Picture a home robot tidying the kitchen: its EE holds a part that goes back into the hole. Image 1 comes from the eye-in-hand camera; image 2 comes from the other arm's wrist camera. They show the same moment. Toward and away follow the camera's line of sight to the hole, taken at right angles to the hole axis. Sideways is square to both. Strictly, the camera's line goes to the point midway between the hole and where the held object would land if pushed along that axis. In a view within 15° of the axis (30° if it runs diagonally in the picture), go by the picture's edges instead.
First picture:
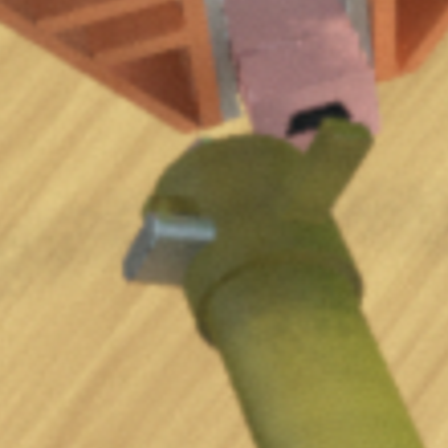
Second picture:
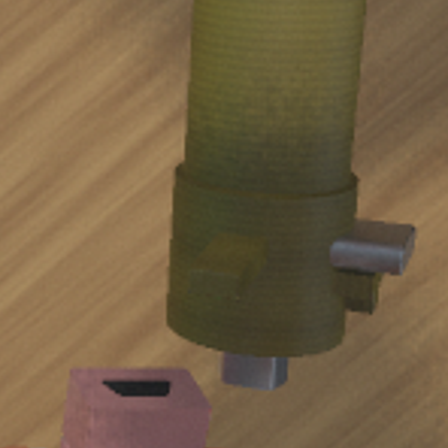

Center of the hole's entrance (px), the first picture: (317, 117)
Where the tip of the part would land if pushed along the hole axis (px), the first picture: (212, 142)
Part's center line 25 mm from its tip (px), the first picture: (317, 395)
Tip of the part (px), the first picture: (214, 148)
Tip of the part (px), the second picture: (249, 382)
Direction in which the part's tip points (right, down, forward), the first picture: [-0.15, -0.71, 0.69]

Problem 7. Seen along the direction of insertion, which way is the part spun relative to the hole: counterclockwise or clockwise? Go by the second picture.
It's spun clockwise.

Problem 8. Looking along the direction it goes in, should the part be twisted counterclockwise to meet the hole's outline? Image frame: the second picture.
Yes.
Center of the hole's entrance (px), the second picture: (139, 387)
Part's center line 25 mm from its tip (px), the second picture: (273, 61)
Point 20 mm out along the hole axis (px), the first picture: (390, 294)
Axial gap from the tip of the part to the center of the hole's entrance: 0.7 mm
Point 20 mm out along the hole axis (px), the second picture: (176, 145)
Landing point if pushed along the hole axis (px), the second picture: (247, 390)

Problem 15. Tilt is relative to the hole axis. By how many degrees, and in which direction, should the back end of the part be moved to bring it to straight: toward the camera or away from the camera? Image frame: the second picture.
4°, toward the camera

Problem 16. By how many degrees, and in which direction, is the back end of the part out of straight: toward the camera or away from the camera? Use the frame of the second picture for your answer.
4°, away from the camera

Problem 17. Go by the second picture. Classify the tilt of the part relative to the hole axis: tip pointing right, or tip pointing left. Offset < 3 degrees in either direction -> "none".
Right

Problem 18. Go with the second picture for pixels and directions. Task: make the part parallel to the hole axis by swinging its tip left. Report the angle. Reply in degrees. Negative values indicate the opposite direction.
+5
